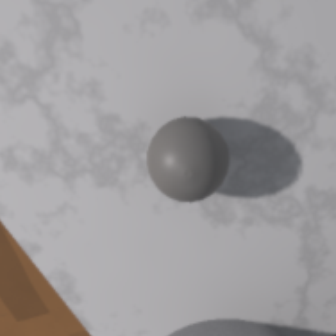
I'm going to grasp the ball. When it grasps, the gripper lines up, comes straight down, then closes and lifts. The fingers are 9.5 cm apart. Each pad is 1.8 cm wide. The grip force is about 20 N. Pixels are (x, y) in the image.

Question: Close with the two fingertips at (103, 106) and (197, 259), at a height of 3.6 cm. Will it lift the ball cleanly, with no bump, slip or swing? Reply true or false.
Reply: false
